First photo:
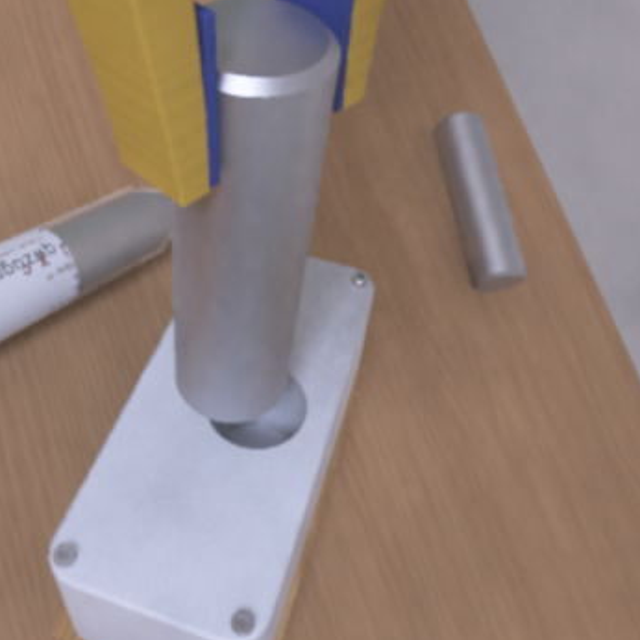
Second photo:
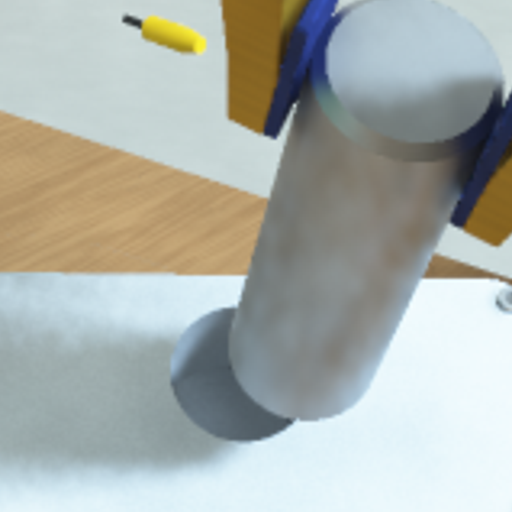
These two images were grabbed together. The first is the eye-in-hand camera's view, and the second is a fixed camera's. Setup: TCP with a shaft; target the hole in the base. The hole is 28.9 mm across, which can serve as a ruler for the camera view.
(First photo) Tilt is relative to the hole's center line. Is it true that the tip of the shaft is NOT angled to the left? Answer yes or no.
no
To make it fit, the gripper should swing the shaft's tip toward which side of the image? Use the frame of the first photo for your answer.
Right
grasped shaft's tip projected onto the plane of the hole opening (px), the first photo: [230, 424]
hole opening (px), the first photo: [256, 403]
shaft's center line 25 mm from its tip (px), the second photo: [323, 296]
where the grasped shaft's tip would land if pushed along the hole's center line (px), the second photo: [285, 395]
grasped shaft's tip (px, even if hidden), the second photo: [301, 354]
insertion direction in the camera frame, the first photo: [-0.02, 0.70, 0.71]
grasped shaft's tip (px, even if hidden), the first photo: [230, 377]
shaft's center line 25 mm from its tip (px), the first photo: [235, 317]
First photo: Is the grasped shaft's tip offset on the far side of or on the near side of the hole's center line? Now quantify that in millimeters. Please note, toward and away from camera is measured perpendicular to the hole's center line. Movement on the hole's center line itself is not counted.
6.8 mm to the near side
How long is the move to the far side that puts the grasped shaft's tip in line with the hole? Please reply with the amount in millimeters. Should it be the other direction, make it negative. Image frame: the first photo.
+6.8
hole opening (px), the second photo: [241, 373]
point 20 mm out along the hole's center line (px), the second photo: [254, 334]
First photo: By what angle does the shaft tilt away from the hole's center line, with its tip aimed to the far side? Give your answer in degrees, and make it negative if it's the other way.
+1
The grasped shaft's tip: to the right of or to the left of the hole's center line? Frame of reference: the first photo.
left
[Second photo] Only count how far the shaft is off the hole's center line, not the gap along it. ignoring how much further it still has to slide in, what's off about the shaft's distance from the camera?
it's too close
